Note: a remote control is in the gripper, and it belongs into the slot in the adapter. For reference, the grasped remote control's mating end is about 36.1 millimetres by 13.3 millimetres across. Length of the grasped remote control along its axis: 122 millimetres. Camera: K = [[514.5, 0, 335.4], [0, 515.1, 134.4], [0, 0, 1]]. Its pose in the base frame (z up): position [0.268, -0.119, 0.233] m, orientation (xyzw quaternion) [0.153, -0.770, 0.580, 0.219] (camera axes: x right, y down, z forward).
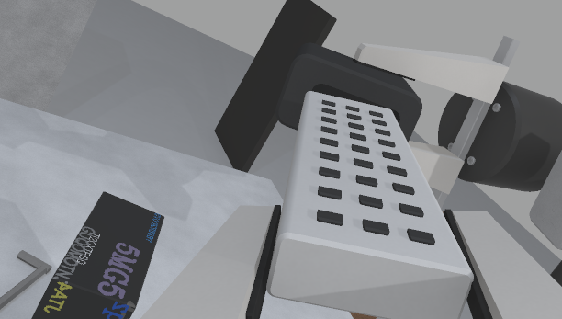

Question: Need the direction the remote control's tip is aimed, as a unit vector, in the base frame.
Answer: [0.00, -1.00, 0.01]

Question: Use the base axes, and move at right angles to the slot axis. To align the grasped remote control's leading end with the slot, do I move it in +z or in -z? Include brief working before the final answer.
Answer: Move right ≈ 3.1 mm, along [-0.86, 0.00, 0.51]
Move down in the image ≈ 4.3 mm, along [-0.51, -0.01, -0.86]
z: 3.1 × 0.51 + 4.3 × -0.86 = -2.1 mm
=> -z

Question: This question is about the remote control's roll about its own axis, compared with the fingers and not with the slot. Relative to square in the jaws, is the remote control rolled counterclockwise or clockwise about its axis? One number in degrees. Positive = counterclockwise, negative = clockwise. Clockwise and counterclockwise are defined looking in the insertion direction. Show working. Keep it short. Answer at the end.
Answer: Across its tip, its midline runs from [304, 105] to [387, 124]
Square in the fingers, that would run from [303, 114] to [388, 115]
So it's rolled about 12° clockwise
=> -12

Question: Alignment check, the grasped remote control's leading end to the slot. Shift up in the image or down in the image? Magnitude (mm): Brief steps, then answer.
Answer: Tip at [346, 115], slot at [352, 116]
Gap along the axis ≈ 14.8 mm
Pushed straight in, it lands at [345, 106]
Its miss has a component of 9.5 px up in the image
Scale that way ≈ 2.24 px/mm
Offset = 9.5 / 2.24 = 4.2 mm
=> 4.2 mm down

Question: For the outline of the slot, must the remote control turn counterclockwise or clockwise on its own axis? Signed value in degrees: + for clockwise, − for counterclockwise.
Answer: 7

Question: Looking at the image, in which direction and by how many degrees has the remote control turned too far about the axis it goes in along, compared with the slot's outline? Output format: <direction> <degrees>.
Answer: counterclockwise 7

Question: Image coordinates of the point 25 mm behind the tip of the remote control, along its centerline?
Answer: [348, 132]

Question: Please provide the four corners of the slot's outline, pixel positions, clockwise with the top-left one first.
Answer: [315, 80], [403, 113], [387, 150], [301, 118]

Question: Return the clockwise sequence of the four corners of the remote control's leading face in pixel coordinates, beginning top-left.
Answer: [308, 91], [391, 110], [383, 137], [301, 119]

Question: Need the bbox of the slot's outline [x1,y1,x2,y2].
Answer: [301, 80, 403, 150]

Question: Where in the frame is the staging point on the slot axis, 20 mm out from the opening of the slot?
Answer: [354, 128]

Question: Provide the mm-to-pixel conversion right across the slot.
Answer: 2.3

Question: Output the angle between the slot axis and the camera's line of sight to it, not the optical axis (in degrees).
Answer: 15

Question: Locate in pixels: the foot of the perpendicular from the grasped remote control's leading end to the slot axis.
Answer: [353, 125]

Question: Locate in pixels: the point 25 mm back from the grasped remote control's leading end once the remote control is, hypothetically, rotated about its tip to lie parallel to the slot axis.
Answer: [348, 132]
